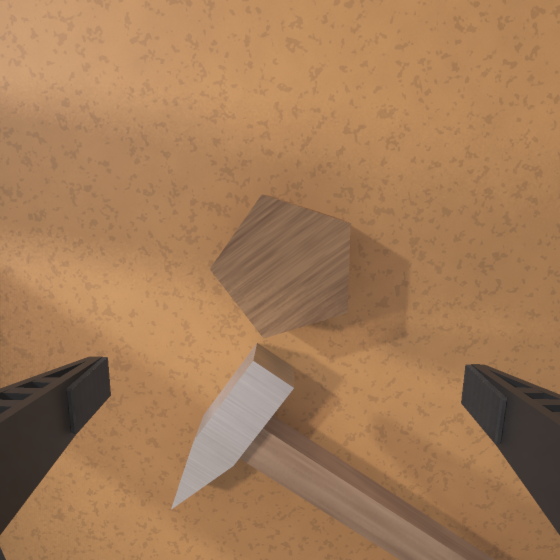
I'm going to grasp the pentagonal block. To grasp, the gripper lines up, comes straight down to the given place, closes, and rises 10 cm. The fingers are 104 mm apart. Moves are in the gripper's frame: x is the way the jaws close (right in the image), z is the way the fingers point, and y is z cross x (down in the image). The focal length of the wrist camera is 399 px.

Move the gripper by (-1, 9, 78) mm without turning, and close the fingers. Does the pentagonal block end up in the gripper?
No

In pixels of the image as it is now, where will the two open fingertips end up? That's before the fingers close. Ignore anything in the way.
(178, 322) and (390, 326)

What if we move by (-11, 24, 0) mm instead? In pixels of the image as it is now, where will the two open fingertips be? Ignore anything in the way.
(80, 447) and (417, 455)

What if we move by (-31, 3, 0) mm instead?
(9, 382) and (356, 389)

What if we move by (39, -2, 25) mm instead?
(249, 340) and (544, 346)

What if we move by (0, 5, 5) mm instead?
(117, 383) and (454, 390)
